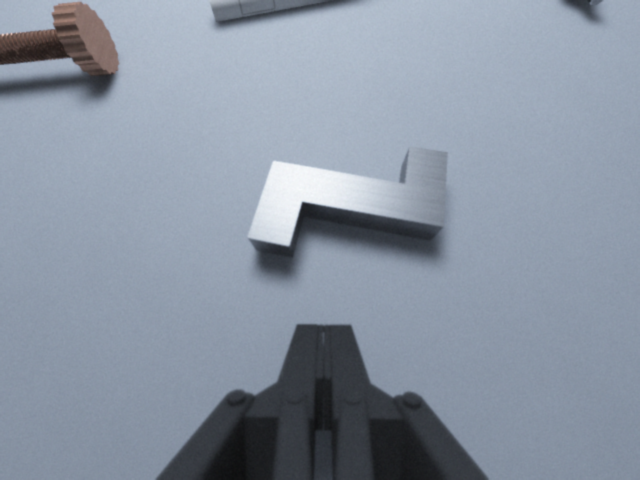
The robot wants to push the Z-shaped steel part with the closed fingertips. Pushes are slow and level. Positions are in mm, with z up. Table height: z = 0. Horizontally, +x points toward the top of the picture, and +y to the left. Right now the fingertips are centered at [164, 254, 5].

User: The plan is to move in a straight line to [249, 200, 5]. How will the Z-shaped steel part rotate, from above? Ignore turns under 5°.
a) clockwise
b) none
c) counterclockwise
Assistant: c
